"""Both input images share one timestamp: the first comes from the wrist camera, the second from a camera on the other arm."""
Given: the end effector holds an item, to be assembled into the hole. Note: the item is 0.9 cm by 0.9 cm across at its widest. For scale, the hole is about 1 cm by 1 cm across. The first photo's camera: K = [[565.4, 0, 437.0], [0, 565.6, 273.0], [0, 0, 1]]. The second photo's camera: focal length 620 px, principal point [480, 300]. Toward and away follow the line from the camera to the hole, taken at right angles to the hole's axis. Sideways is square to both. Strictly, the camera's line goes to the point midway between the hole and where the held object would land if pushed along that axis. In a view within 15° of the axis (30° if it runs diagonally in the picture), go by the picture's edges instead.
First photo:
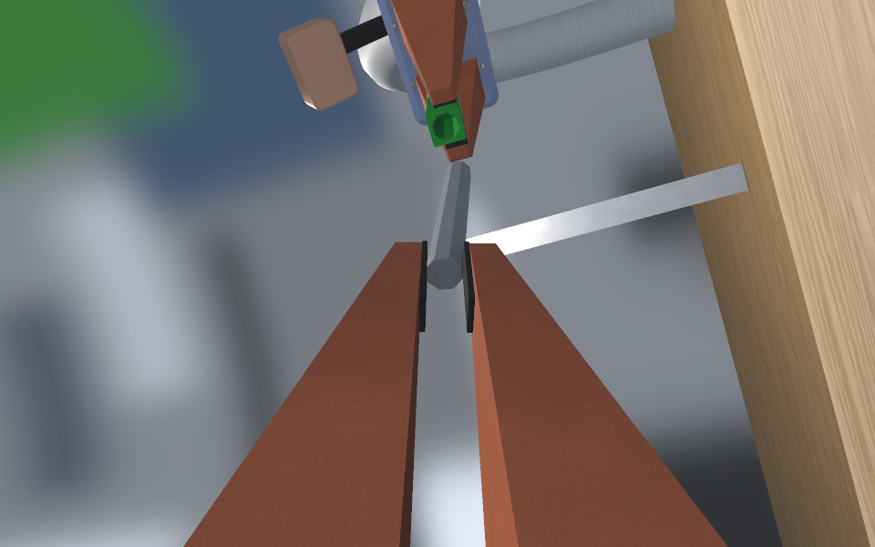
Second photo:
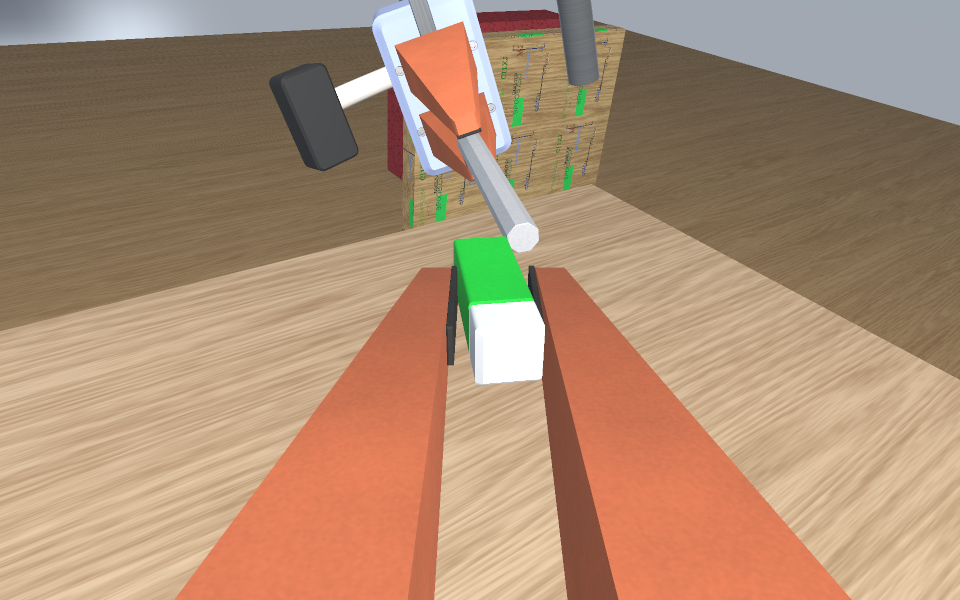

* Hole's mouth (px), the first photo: [445, 127]
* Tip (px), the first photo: [458, 172]
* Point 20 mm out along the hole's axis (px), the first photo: [446, 141]
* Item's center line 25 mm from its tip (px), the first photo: [455, 193]
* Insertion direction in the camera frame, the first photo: [0.00, -0.49, 0.87]
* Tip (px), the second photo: [523, 238]
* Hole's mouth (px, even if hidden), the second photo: [480, 262]
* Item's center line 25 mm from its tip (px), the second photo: [503, 202]
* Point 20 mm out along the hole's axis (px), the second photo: [470, 231]
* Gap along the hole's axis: 15.7 mm
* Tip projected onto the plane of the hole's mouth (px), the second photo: [535, 262]
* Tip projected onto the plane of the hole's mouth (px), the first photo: [457, 159]

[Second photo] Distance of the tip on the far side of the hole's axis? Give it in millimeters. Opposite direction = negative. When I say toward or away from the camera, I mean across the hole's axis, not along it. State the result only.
6.1

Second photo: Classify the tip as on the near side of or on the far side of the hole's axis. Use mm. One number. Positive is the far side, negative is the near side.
6.1

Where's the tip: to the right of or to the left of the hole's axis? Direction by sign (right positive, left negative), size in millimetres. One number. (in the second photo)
13.0

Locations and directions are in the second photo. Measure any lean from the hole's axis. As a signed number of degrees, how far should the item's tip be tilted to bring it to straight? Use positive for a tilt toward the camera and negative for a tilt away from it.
+4°

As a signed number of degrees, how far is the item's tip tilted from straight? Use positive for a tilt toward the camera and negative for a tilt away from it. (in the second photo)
-4°

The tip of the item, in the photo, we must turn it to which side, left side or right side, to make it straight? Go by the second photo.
left

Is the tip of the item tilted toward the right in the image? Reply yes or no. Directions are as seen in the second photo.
yes
